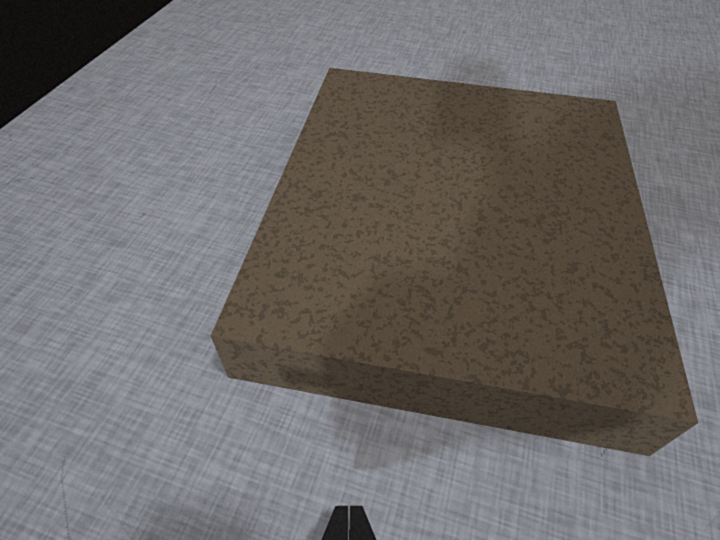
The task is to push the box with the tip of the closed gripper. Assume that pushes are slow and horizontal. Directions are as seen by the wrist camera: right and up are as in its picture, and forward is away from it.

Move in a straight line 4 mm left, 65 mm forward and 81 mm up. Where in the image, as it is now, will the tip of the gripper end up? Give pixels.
[341, 232]

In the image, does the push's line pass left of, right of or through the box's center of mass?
Left of it

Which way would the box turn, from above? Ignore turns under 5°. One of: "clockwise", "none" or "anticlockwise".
clockwise
